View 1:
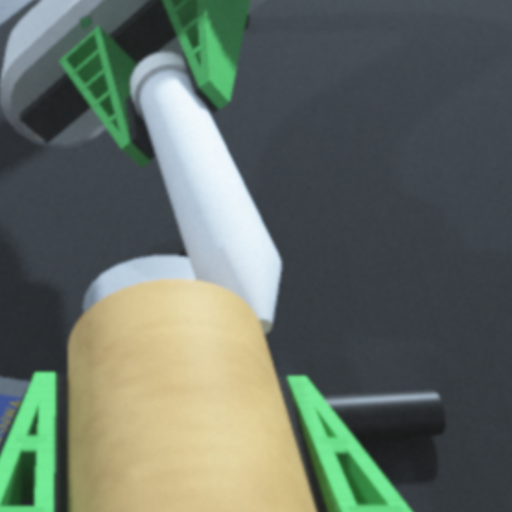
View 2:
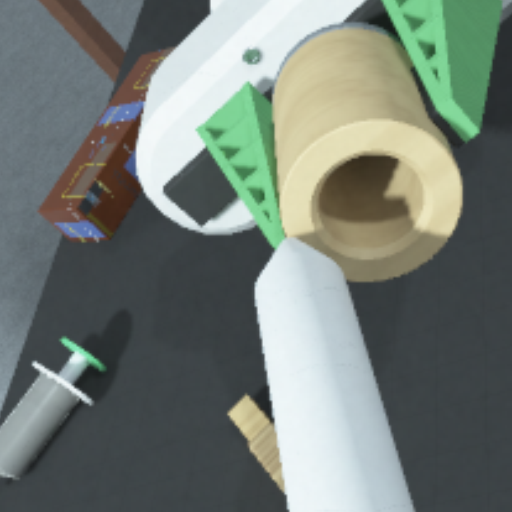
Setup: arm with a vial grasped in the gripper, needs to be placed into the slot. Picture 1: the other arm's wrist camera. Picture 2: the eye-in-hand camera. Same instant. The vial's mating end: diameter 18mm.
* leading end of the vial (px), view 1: (260, 327)
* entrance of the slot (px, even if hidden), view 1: (165, 347)
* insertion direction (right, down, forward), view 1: [0.04, 0.62, -0.78]
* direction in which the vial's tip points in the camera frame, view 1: [0.10, 0.58, -0.81]
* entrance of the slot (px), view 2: (371, 207)
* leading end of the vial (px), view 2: (290, 246)
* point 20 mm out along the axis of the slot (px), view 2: (383, 259)
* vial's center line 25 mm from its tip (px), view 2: (306, 317)
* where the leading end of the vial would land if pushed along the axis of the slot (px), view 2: (290, 244)
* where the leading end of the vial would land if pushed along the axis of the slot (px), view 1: (261, 331)
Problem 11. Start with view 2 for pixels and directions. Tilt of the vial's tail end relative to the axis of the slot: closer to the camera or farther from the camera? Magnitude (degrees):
1.1 degrees farther
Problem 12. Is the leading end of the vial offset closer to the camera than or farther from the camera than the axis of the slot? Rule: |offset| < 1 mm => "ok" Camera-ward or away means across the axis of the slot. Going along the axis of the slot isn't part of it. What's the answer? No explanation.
farther
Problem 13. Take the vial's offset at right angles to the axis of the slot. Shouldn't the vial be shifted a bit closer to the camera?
Yes
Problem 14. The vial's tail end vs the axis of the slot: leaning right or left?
right
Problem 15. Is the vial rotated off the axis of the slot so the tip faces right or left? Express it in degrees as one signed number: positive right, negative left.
-4.2
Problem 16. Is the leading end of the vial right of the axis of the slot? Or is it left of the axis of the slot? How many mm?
17.7 mm left
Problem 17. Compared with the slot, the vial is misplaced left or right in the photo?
Left
